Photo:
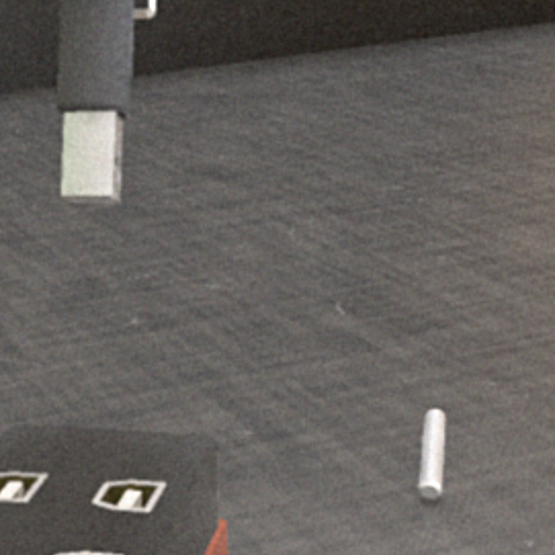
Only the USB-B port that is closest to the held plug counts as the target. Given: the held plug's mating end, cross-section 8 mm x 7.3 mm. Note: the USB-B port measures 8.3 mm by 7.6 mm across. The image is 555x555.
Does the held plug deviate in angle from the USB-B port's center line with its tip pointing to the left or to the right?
Left
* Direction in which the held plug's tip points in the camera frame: [-0.04, 1.00, 0.01]
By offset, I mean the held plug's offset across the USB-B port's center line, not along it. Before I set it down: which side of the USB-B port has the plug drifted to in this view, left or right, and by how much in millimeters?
Left, 2.8 millimeters
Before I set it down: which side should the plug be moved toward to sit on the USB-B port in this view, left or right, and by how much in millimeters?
Right, 2.8 millimeters
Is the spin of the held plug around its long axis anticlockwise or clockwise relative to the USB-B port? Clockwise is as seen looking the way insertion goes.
Anticlockwise
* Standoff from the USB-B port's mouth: 47.4 mm
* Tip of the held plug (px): [90, 200]
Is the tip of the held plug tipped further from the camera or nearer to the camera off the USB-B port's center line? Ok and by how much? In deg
20° nearer
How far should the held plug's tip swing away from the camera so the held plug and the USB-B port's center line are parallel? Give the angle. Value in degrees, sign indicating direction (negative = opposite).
+20
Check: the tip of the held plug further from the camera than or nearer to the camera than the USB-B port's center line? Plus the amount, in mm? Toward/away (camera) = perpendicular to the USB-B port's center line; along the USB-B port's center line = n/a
3.0 mm nearer
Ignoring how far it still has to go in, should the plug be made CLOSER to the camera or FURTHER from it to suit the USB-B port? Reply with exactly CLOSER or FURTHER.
FURTHER
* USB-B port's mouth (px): [128, 495]
